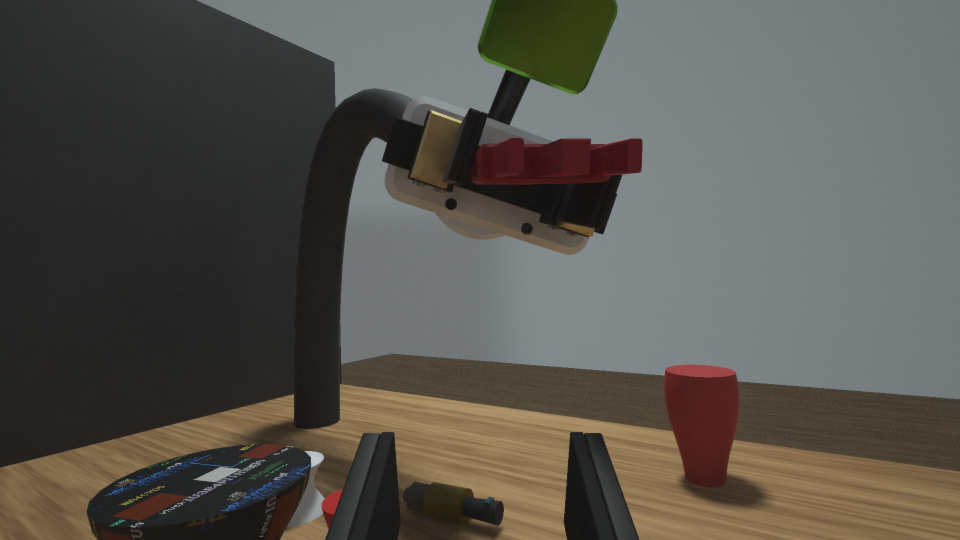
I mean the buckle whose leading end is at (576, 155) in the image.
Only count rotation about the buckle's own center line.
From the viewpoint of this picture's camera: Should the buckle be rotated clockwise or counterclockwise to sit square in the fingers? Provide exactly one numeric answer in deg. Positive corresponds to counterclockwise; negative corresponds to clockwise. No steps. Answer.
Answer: -19
